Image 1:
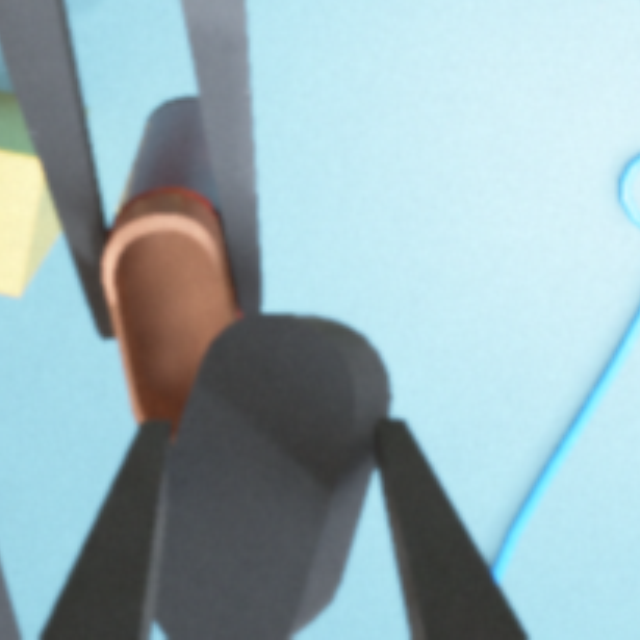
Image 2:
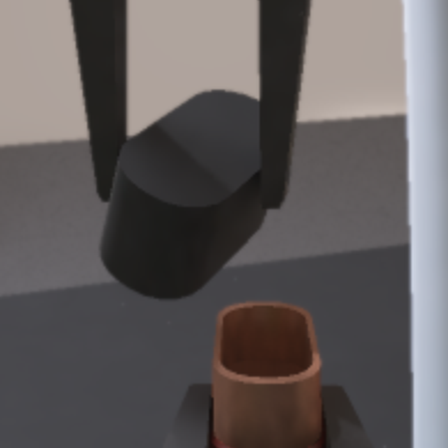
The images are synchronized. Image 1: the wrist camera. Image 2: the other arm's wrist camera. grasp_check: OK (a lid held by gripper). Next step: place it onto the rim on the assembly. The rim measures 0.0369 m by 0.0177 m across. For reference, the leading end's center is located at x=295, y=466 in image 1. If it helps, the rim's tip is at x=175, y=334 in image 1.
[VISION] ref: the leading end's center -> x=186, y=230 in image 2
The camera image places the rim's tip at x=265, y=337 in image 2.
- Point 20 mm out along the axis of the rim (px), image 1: x=166, y=397
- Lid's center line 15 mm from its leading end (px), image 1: x=262, y=477
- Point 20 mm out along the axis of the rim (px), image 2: x=264, y=224
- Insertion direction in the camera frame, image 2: [0.01, 1.00, -0.01]
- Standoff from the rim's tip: 1.49 cm
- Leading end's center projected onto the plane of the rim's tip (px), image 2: x=186, y=307
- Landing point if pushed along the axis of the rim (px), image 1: x=291, y=414
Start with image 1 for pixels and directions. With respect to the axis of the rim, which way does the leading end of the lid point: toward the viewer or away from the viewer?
Away
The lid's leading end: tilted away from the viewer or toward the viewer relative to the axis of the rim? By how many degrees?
23° away
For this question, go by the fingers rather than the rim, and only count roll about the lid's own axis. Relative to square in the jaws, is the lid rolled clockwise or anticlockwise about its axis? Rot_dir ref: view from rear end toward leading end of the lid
Clockwise
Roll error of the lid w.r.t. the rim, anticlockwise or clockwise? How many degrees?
27° clockwise
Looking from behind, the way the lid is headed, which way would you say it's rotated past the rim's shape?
Clockwise.
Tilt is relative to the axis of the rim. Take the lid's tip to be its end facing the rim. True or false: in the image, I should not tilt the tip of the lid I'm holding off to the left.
False
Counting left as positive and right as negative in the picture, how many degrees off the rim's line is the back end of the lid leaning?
19°
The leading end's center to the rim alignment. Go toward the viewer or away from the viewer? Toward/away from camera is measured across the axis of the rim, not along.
Toward
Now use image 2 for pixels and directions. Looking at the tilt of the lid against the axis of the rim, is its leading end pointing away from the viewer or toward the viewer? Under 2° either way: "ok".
Away
